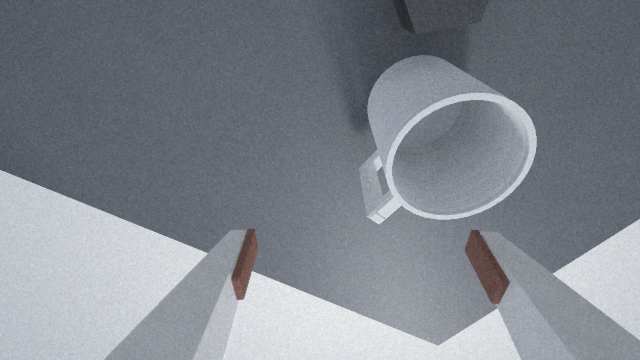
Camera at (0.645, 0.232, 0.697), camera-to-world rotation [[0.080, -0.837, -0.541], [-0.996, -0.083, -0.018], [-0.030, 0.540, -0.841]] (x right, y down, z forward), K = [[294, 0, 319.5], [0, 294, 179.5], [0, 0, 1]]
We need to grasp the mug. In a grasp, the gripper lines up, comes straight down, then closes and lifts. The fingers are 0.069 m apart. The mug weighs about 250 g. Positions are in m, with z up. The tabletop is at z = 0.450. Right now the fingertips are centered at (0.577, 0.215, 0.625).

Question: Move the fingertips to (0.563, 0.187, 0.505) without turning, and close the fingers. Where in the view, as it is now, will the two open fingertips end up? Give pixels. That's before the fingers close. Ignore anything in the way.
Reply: (332, 135) and (431, 135)

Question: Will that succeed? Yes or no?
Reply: Yes

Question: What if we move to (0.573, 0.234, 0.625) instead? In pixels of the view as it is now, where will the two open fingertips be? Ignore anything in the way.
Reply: (203, 243) and (407, 245)

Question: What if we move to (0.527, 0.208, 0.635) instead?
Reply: (274, 348) and (450, 352)
